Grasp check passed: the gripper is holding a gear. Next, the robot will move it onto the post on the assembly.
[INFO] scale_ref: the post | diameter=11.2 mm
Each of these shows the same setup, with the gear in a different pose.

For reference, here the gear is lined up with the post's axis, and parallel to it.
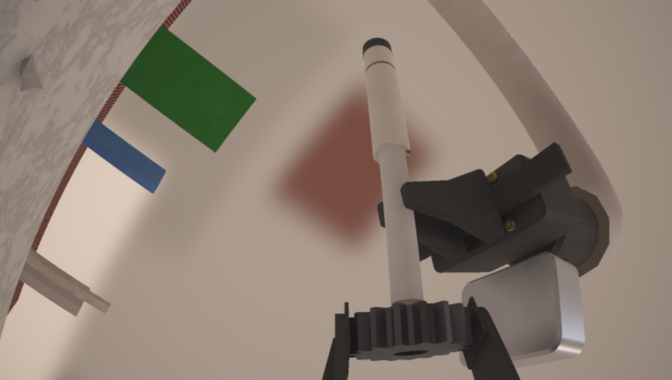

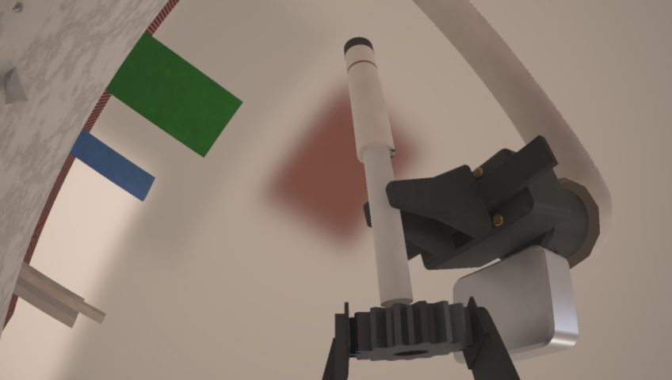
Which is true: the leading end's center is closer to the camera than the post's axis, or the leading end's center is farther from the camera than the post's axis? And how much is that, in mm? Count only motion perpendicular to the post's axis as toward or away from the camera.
farther, 0.7 mm
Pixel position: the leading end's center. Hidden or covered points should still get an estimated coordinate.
(408, 317)
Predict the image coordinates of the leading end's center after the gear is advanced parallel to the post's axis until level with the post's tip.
(406, 302)
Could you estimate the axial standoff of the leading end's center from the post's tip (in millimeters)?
5.4 mm

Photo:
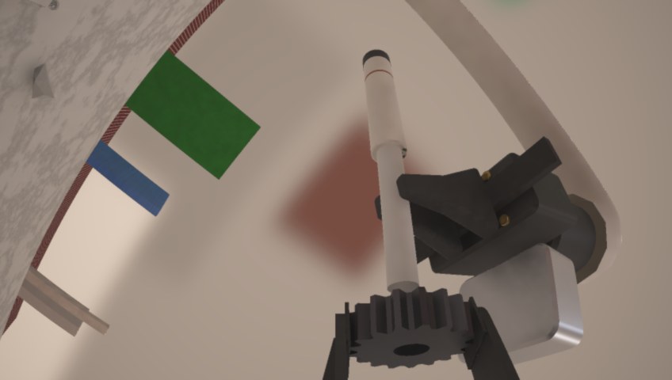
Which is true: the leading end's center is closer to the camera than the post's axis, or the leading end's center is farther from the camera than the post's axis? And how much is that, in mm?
farther, 1.4 mm
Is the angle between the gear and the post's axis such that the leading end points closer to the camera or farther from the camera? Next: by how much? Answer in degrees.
farther, 6 degrees
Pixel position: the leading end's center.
(408, 316)
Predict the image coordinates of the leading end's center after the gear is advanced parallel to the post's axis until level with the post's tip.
(406, 288)
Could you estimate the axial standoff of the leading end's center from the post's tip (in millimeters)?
10.1 mm

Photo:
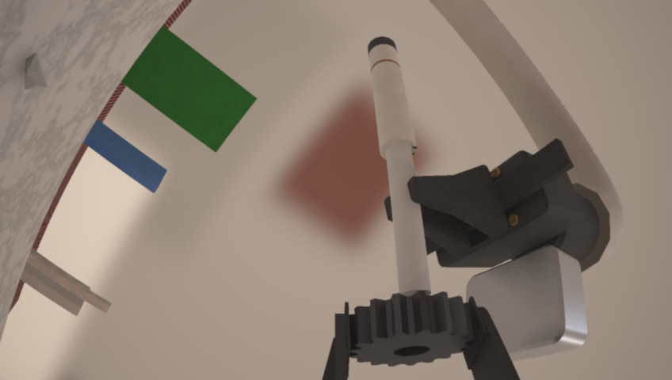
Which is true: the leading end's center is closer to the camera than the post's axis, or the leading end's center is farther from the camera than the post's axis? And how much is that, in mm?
closer, 1.9 mm
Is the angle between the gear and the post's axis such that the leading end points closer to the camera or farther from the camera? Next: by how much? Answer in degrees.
farther, 8 degrees
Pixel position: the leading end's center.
(408, 316)
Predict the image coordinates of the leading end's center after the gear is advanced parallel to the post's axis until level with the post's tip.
(406, 293)
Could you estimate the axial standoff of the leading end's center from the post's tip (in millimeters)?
8.1 mm

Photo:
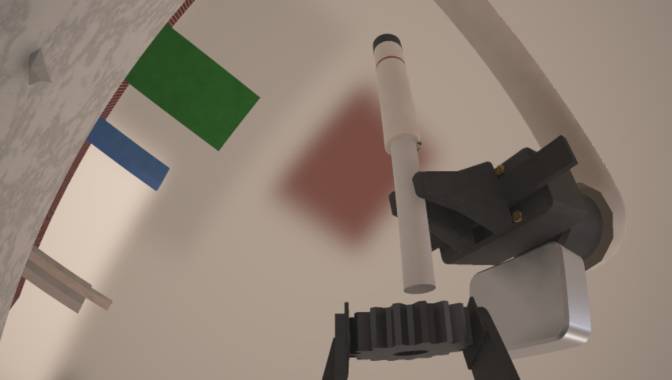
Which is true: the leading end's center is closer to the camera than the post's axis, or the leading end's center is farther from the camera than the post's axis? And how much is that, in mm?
closer, 1.1 mm
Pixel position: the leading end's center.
(408, 317)
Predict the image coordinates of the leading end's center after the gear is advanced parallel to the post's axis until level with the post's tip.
(406, 289)
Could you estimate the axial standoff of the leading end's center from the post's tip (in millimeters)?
9.9 mm

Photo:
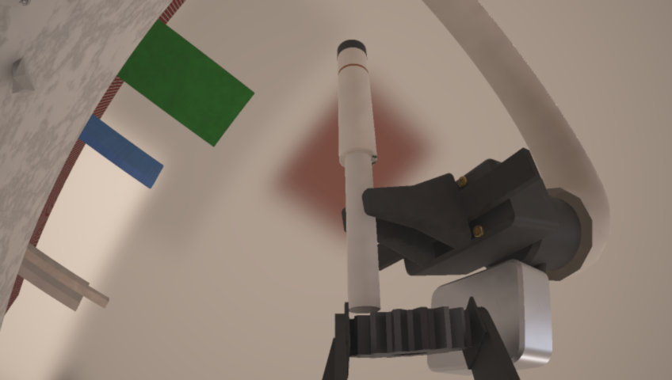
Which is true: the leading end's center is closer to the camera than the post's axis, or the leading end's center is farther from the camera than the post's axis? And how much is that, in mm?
closer, 1.5 mm
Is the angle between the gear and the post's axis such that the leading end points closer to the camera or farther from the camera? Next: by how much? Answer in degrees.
closer, 4 degrees
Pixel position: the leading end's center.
(408, 318)
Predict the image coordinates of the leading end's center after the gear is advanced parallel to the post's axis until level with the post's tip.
(407, 306)
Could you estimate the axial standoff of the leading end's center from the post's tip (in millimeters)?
4.2 mm

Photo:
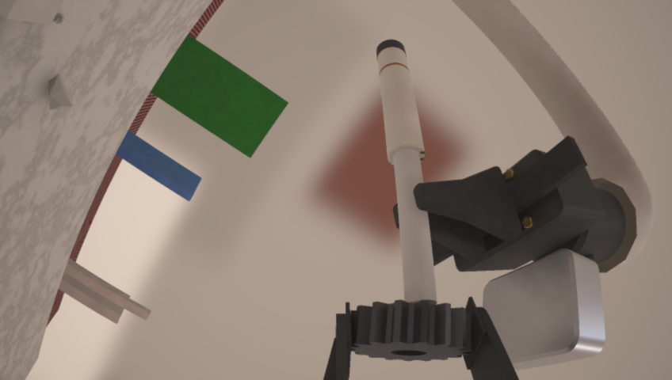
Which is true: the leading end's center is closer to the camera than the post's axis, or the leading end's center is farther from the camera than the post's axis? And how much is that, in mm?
closer, 1.4 mm
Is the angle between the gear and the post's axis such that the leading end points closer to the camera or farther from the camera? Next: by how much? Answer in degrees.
farther, 1 degree
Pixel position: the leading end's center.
(410, 317)
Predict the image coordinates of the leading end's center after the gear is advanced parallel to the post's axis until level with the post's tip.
(409, 304)
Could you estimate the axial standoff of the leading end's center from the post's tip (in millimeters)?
4.7 mm
